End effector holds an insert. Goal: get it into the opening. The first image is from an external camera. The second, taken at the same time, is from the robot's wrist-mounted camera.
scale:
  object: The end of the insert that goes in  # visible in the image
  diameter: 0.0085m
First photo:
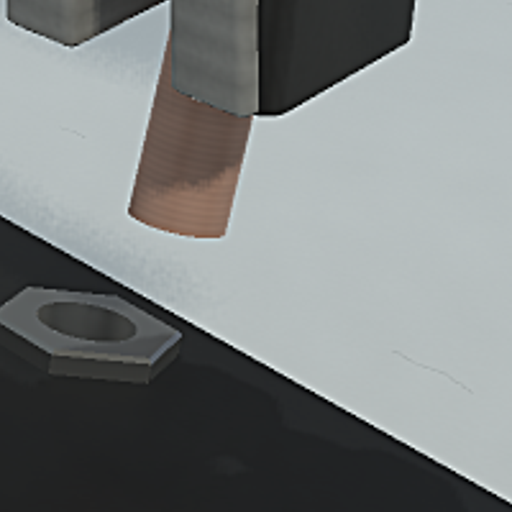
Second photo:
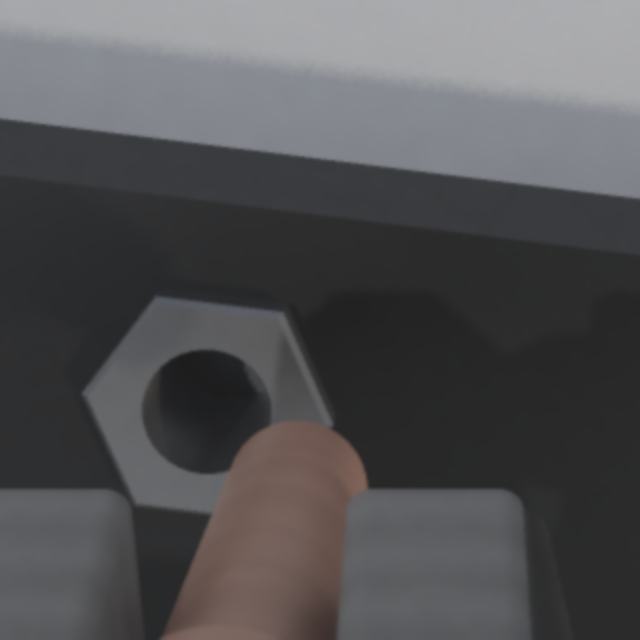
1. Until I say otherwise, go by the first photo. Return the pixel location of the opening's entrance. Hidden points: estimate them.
(86, 321)

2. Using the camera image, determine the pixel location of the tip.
(176, 221)

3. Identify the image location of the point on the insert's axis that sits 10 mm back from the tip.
(203, 108)

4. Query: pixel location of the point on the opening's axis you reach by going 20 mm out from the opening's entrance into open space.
(128, 103)

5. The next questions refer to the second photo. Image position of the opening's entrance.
(206, 412)

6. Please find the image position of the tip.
(297, 489)

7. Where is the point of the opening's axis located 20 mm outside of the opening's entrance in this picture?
(150, 559)

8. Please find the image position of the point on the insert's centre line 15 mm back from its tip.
(265, 604)

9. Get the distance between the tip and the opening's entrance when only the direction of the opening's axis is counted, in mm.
11.9 mm

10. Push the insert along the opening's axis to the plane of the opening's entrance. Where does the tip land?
(314, 409)

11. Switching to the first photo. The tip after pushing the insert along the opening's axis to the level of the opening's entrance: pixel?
(151, 352)

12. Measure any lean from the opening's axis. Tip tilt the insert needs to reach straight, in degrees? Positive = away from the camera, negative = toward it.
+4°

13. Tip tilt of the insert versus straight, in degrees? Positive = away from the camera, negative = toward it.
-4°

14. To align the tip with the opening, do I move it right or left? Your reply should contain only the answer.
left

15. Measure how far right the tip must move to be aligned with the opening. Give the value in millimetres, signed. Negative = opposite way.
-5.9

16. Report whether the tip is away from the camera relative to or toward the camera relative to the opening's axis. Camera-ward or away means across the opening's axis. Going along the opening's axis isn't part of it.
toward

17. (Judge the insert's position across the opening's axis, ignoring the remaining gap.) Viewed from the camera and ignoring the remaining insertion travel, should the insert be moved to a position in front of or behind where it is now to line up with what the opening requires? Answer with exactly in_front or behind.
behind

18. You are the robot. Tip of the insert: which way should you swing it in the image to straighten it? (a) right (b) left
a

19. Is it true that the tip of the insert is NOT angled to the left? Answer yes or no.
no

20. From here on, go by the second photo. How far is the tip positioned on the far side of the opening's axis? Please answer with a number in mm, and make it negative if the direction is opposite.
-2.3

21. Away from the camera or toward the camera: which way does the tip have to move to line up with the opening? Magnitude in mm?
away, 2.3 mm
